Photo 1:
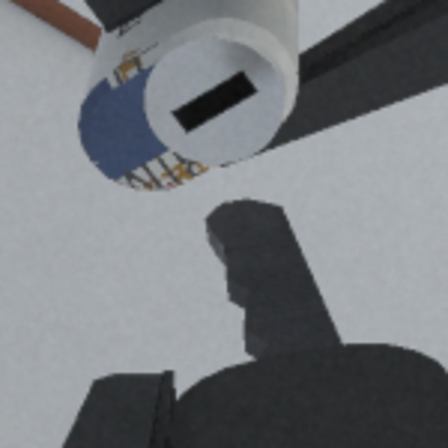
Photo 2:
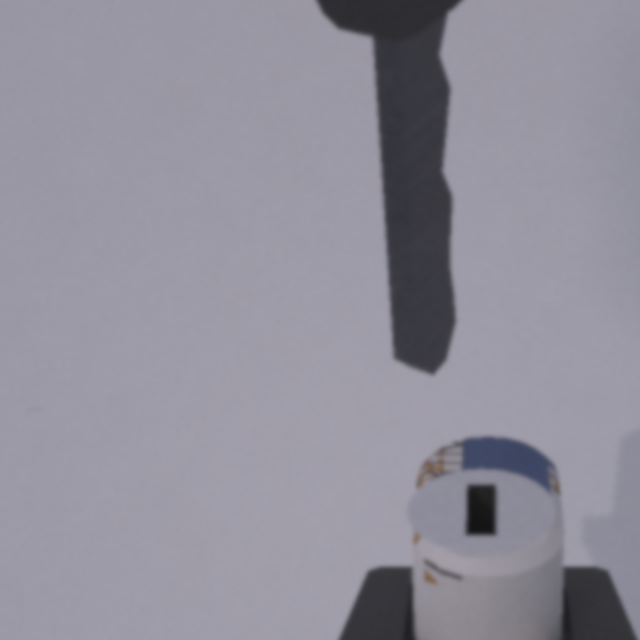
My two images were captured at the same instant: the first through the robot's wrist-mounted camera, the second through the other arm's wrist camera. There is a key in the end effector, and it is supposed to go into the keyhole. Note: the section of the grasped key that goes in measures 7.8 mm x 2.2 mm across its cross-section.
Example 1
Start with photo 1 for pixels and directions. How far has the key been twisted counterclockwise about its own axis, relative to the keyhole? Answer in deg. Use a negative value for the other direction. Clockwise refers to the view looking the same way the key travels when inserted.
-27

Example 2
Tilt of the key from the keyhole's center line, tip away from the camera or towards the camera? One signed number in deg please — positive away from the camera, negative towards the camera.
+8

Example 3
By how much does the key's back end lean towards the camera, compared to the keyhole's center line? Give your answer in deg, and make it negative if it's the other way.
+8

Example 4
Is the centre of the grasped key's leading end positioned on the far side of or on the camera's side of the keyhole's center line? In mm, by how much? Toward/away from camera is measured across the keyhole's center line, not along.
Far side, 3.4 mm

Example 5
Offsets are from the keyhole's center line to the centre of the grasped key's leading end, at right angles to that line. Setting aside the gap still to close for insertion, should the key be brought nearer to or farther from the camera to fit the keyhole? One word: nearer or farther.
nearer

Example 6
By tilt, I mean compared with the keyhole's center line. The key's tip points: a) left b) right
a

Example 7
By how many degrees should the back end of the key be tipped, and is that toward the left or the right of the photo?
10°, toward the left.

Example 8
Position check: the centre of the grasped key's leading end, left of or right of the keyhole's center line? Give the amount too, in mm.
Right, 3.0 mm

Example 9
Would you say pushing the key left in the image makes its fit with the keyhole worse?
No

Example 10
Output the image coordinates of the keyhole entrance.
(214, 102)

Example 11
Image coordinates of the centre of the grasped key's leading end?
(235, 211)

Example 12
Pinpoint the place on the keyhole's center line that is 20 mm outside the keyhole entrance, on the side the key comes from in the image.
(203, 202)

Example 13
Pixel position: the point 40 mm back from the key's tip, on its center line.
(318, 435)

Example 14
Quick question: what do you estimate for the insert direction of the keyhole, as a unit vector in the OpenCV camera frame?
[0.00, -0.43, 0.90]

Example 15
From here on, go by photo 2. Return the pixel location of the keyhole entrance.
(481, 509)

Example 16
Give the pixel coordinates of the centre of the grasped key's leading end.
(429, 364)

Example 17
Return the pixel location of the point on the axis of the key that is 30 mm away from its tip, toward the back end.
(416, 29)

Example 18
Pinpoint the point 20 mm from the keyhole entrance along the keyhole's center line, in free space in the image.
(480, 312)

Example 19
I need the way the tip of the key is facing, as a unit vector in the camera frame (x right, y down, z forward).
[0.00, 0.77, 0.64]

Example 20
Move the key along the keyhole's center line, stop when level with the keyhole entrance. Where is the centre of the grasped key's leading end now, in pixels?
(433, 510)

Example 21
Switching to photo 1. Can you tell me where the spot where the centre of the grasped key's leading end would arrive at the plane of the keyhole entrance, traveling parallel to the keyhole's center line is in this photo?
(241, 135)

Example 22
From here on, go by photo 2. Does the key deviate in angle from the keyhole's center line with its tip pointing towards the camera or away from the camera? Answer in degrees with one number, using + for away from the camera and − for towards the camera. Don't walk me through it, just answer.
+13

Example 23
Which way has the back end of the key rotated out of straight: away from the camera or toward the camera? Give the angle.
Toward the camera, 13°
